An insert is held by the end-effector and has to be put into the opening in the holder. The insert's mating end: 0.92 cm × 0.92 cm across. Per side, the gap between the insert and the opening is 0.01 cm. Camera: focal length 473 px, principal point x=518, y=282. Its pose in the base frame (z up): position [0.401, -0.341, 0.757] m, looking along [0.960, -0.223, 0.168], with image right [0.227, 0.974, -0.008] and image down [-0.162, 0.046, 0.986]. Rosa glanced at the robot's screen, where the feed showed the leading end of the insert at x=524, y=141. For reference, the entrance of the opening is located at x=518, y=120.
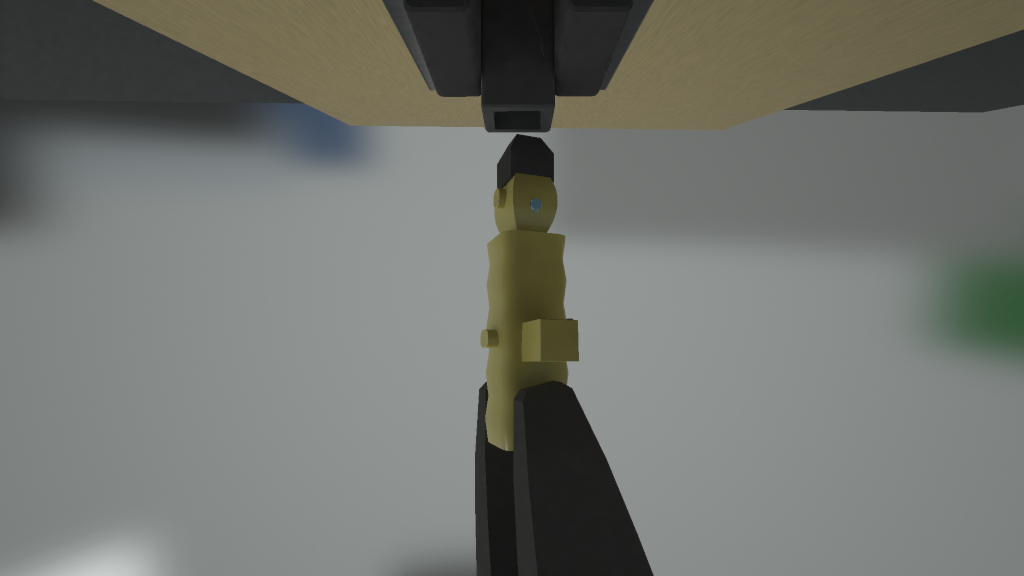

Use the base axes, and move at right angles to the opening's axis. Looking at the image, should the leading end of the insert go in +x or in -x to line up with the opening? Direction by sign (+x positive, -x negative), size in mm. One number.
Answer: -5.5
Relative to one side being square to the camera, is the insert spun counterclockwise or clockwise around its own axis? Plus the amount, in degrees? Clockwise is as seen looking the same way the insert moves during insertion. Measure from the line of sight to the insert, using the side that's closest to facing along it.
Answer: clockwise, 21°
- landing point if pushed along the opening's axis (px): x=524, y=130
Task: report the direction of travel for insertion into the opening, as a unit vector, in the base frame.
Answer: [0.20, -0.06, -0.98]
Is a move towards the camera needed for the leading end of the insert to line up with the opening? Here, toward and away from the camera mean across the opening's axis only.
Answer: yes
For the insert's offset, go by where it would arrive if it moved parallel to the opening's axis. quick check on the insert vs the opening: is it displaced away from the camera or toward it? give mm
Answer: away from the camera, 5.5 mm
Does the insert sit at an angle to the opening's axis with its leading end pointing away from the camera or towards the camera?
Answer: away
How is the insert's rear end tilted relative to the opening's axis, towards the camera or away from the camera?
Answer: towards
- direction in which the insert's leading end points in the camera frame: [0.00, -0.99, 0.17]
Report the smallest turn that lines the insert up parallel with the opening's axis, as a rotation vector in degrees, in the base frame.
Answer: [2, 7, 0]
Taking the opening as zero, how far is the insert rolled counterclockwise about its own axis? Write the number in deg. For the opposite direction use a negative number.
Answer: -20
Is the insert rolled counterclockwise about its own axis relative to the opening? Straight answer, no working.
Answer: no
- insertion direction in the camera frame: [-0.01, -1.00, 0.04]
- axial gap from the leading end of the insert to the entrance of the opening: 2.3 mm
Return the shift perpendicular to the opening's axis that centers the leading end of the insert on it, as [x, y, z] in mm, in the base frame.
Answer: [-5.5, -0.1, -1.1]
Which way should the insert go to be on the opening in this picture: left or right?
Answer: left
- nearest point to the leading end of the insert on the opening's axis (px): x=518, y=132
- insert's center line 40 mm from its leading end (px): x=525, y=332
